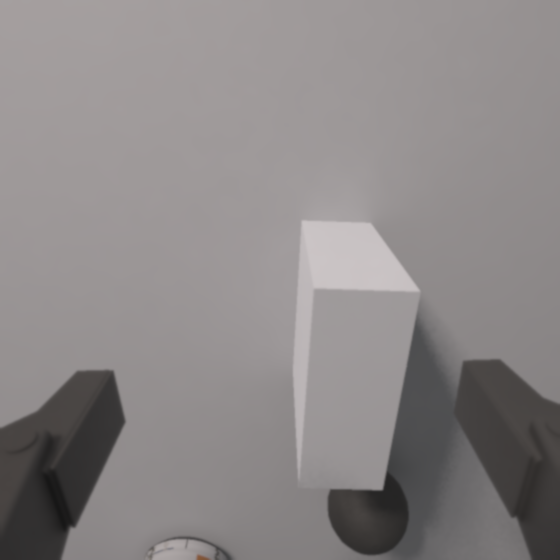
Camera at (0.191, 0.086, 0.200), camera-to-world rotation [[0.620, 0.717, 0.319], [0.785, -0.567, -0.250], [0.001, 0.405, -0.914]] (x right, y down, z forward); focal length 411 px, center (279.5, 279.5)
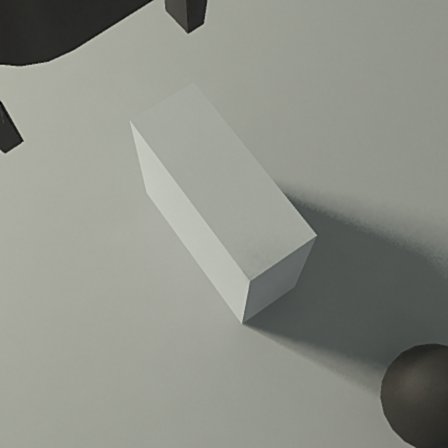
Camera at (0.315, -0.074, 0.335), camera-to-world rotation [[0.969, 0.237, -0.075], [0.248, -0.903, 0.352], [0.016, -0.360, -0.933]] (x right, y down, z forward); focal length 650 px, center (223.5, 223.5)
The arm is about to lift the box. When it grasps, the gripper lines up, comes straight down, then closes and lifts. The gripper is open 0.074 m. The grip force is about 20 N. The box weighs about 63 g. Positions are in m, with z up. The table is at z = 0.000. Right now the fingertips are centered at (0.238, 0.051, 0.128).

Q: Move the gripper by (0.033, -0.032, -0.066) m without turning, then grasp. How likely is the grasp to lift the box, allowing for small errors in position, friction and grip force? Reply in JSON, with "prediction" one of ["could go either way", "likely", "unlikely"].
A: {"prediction": "unlikely"}

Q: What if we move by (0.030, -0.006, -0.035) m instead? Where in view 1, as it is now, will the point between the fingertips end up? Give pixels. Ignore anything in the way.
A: (328, 388)

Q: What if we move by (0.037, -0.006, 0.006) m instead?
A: (363, 517)

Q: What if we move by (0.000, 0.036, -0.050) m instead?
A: (376, 227)

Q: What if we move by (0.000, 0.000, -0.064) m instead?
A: (284, 276)

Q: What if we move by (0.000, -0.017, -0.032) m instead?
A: (242, 349)

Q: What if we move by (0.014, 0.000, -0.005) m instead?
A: (323, 414)

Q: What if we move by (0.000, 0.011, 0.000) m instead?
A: (330, 365)
